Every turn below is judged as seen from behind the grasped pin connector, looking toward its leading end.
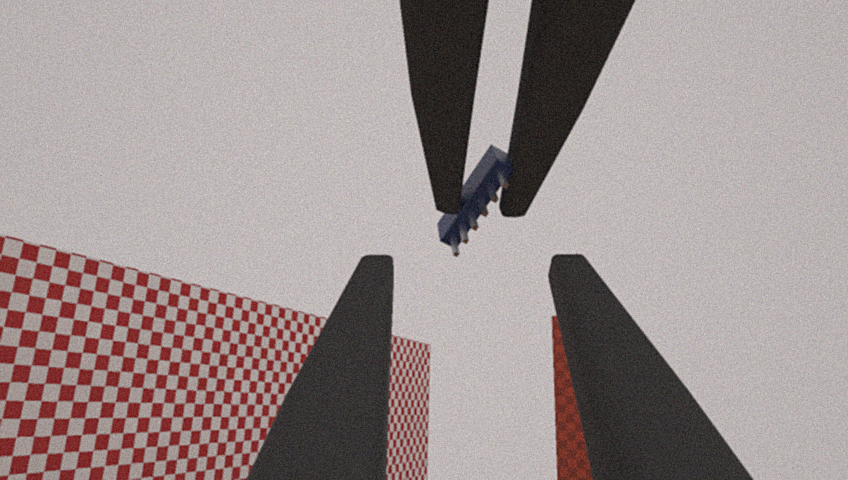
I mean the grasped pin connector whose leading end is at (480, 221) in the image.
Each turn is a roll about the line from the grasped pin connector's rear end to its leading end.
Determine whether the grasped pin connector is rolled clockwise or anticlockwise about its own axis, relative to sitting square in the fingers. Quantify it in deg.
anticlockwise, 25.7 deg
